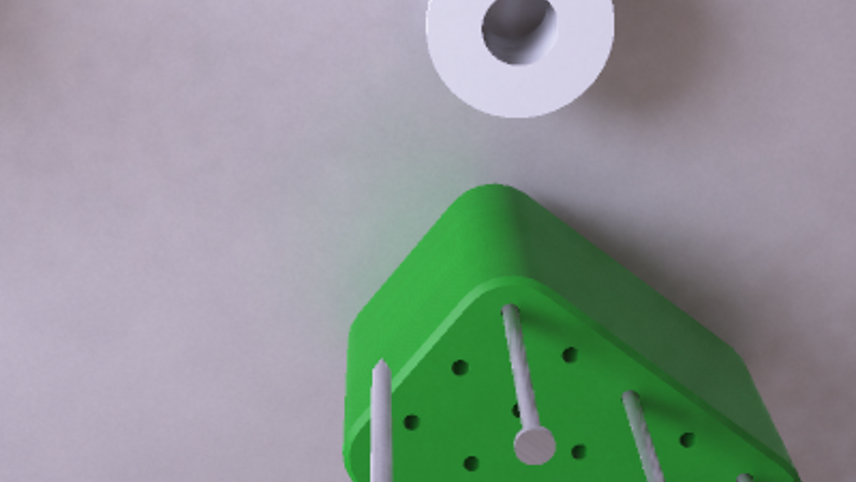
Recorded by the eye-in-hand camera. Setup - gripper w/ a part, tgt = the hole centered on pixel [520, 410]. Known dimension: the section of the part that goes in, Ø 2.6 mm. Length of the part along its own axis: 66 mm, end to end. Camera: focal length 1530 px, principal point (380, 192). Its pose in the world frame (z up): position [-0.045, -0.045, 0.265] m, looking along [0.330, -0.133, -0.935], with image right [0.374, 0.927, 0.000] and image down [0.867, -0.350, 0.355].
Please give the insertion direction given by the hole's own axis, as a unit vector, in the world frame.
[0.00, 0.00, -1.00]
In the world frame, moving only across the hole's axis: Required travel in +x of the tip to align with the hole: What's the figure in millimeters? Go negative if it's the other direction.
38.4
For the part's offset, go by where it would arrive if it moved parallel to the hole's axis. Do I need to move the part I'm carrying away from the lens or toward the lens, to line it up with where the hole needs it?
I need to move it away from the lens.
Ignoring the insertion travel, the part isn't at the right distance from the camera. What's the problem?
It's too close to the camera.
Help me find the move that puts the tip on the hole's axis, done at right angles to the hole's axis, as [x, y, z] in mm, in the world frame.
[38.4, 9.6, 0.0]
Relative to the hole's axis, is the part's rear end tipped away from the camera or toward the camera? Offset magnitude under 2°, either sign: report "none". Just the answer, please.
none
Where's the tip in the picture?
(381, 360)
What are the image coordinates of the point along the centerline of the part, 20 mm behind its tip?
(381, 435)
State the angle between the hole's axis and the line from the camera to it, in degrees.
29
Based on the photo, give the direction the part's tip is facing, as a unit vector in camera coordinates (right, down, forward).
[0.00, -0.35, 0.94]
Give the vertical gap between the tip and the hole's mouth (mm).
44.4
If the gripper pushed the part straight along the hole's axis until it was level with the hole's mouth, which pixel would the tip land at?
(381, 233)
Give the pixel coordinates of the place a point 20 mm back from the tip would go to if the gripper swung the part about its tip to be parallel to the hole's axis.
(382, 436)
